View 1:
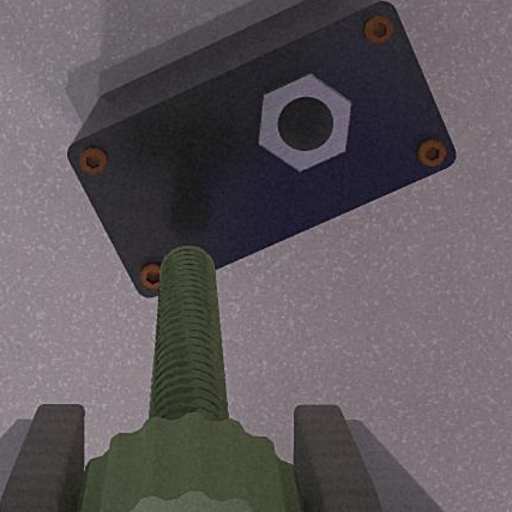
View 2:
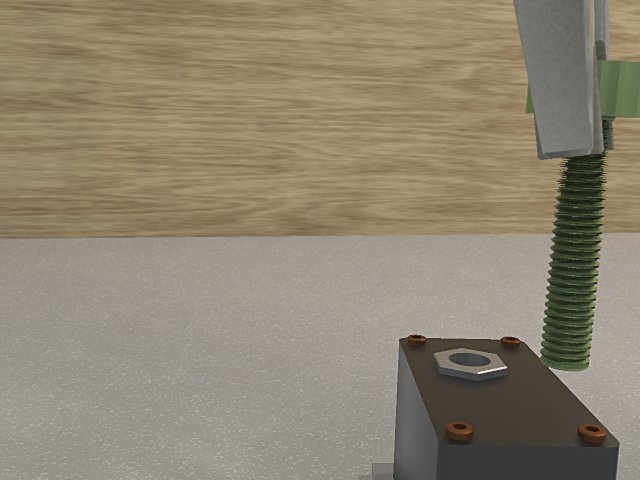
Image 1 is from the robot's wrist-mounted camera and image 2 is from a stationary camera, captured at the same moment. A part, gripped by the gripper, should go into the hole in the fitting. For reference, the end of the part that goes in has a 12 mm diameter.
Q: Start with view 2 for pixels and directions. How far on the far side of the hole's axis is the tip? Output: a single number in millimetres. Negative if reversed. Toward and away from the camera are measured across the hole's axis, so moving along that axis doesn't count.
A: -30.2
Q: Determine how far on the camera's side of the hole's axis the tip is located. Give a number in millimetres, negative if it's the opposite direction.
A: 30.2
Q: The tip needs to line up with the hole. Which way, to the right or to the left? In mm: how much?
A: 24.5 mm left
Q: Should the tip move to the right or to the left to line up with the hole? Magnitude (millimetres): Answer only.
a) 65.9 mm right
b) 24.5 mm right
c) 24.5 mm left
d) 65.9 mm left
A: c
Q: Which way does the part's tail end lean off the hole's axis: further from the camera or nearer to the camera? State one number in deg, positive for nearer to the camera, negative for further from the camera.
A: 0
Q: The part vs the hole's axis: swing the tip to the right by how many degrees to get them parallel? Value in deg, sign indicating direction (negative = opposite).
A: 1
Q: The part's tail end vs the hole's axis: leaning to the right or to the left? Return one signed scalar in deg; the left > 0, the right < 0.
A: -1
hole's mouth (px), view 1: [305, 124]
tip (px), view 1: [187, 270]
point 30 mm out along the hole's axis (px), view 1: [334, 169]
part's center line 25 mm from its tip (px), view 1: [188, 341]
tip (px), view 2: [563, 363]
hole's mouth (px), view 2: [469, 359]
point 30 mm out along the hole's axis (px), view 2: [475, 260]
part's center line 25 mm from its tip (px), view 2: [574, 264]
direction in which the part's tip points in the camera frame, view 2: [-0.04, 0.99, 0.16]
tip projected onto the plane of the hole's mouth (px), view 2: [560, 408]
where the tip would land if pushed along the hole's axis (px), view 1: [188, 245]
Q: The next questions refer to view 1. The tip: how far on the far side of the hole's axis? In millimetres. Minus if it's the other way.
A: 22.3
